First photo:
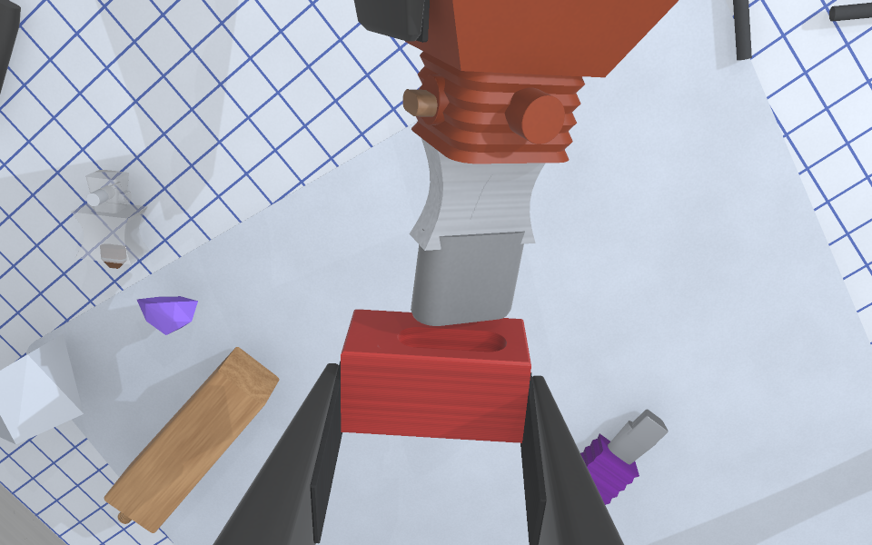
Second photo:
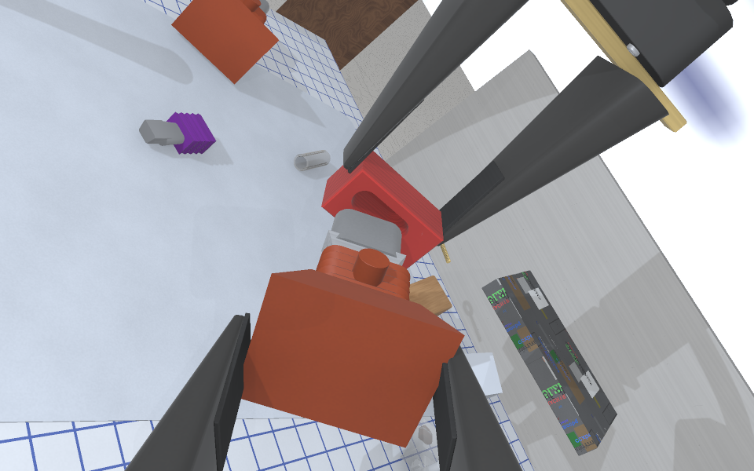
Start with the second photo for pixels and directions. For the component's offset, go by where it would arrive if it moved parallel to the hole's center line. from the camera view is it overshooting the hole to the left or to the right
to the left
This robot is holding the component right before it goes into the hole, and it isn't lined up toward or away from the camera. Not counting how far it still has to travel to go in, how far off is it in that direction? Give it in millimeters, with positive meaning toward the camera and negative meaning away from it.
-2.0 mm
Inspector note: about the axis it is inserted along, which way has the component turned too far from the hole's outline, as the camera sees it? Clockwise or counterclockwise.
counterclockwise
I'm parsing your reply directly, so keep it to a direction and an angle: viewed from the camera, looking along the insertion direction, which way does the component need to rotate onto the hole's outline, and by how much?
clockwise 26°
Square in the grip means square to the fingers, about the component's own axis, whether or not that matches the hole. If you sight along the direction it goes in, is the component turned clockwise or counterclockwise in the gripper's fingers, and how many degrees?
Clockwise, 14 degrees
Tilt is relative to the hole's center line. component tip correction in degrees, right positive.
-2
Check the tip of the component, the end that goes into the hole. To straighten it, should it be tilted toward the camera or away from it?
Toward the camera
